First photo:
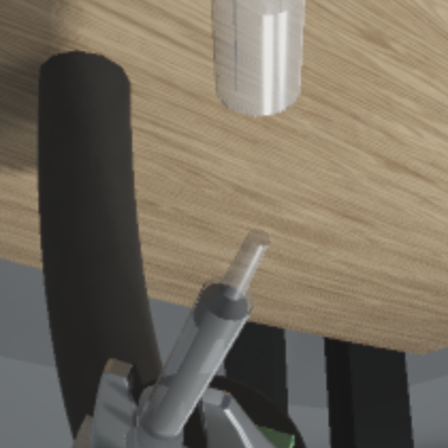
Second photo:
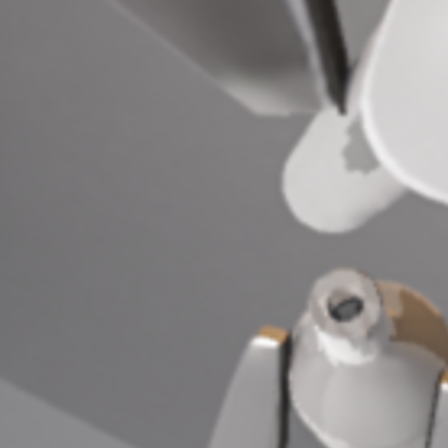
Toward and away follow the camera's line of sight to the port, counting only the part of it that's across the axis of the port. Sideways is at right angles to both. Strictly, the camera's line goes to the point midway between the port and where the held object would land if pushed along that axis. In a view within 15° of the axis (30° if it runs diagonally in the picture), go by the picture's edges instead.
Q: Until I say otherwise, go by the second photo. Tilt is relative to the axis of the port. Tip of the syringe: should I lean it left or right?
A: Right.

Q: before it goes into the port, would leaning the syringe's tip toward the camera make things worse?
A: no

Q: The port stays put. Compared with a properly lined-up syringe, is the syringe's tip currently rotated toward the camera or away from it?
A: The tip is rotated 19° away from the camera.

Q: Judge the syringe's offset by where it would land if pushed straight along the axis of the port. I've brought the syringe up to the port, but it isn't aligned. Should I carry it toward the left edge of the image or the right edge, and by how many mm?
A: The left edge, 1 mm

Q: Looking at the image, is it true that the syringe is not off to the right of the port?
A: No

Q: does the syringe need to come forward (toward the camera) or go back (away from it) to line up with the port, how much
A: forward, 2 mm

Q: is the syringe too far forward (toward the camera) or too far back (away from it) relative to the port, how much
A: too far back, 2 mm
